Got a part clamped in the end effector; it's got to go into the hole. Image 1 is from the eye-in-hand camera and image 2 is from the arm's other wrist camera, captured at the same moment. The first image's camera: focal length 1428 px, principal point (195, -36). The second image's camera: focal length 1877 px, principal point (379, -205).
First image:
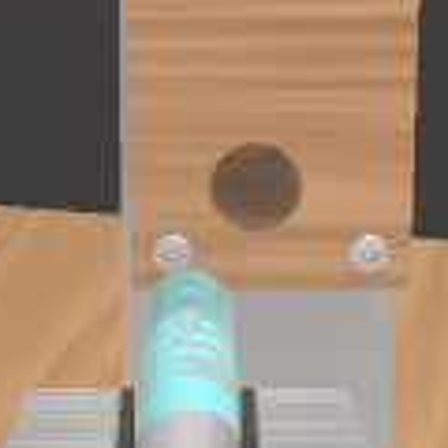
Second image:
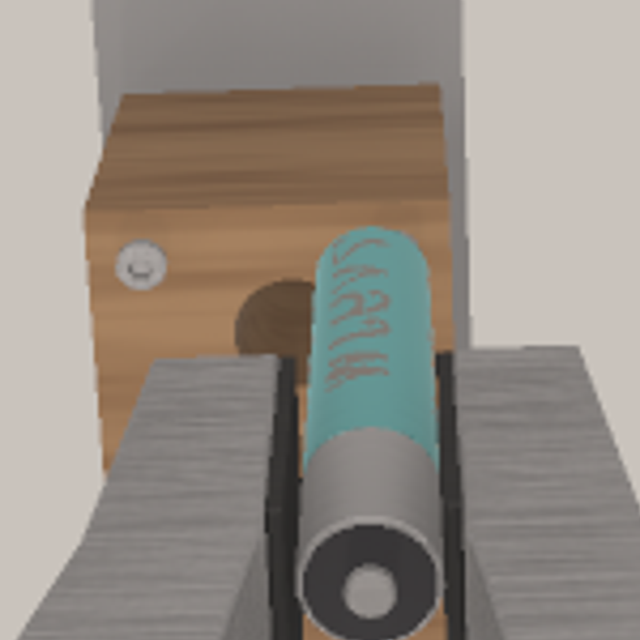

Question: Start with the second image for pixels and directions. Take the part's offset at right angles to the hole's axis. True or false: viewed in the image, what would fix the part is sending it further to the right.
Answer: False
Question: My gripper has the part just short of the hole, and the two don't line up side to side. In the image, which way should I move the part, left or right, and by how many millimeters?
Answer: Left, 7.3 mm
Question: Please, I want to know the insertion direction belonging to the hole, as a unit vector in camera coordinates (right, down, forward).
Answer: [0.00, -0.24, 0.97]
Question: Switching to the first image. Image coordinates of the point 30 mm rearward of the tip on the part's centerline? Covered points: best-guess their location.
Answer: (188, 442)
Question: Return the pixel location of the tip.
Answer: (189, 309)
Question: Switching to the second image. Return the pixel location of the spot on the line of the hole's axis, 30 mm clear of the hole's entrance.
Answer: (277, 518)
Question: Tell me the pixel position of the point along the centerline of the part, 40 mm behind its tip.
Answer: (370, 549)
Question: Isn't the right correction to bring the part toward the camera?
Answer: No
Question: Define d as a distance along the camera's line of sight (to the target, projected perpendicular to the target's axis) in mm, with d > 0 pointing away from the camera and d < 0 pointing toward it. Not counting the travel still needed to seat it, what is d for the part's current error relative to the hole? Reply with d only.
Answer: -12.2
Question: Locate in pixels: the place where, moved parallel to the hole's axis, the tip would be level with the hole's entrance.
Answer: (372, 224)
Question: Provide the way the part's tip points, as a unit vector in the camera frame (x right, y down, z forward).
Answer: [0.00, -0.24, 0.97]
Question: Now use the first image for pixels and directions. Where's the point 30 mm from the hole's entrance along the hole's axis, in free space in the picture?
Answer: (267, 290)
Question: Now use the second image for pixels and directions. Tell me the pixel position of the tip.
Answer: (372, 276)
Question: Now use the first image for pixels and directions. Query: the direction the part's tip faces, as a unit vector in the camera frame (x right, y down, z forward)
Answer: [0.00, -0.21, 0.98]
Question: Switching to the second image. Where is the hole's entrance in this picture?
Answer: (293, 333)
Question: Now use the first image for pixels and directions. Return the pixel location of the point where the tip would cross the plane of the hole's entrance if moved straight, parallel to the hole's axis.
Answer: (189, 272)
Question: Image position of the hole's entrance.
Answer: (255, 188)
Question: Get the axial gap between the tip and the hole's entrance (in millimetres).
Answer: 10.5 mm
